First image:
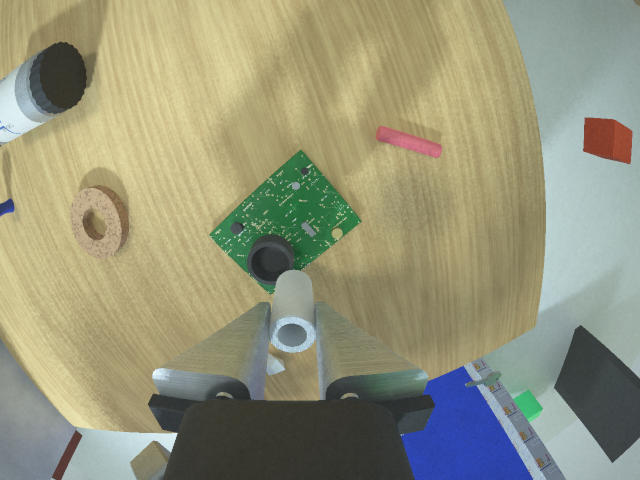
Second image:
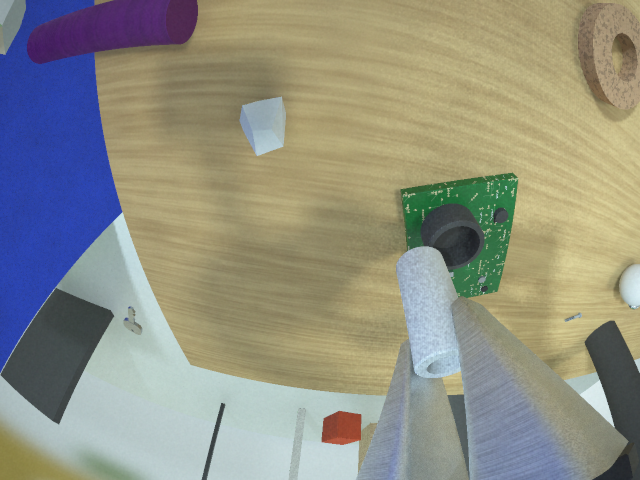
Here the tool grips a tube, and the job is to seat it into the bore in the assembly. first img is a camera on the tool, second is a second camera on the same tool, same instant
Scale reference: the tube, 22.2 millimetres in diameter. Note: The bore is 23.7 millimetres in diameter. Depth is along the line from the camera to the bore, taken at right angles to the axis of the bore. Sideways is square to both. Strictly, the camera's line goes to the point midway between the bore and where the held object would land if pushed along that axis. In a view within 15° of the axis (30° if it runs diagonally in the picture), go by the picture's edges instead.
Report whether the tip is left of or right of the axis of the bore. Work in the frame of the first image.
Right
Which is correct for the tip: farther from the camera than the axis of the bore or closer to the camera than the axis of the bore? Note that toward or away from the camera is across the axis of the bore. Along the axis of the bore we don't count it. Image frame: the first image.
Farther
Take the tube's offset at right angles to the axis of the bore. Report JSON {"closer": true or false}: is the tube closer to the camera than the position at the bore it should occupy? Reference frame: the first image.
{"closer": false}
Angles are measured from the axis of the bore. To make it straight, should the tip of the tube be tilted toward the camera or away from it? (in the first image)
The tip should be tilted 2° toward the camera.
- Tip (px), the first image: [294, 286]
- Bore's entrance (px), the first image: [270, 264]
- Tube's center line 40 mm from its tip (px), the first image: [292, 323]
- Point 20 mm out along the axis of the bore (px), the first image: [266, 280]
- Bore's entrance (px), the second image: [456, 247]
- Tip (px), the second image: [419, 265]
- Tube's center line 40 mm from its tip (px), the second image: [440, 342]
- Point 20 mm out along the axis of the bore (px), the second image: [469, 278]
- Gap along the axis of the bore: 5 mm
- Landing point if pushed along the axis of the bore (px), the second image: [417, 258]
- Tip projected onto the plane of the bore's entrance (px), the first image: [294, 282]
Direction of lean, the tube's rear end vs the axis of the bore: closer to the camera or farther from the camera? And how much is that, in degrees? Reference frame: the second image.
Farther, 1°
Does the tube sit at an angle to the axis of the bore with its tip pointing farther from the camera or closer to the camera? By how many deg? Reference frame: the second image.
Closer, 1°
